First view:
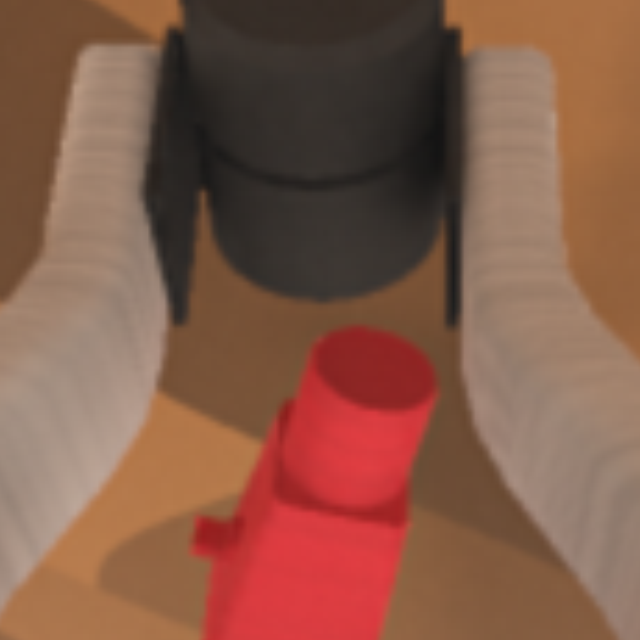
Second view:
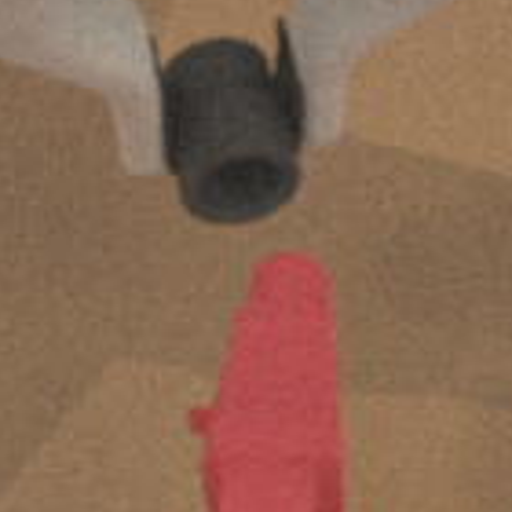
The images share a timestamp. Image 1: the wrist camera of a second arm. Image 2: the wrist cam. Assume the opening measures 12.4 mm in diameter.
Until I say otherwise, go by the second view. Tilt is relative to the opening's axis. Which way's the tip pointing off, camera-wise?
Away from the camera.
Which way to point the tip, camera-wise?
Toward the camera.
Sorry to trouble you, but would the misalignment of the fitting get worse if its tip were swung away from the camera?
Yes
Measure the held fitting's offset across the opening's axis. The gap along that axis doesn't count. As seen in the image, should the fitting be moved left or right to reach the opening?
Left
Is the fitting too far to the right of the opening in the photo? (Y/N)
Y
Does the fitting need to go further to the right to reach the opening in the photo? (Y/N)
N
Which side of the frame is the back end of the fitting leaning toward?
Left
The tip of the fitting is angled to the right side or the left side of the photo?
It is angled to the right side.
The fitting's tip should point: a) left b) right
a
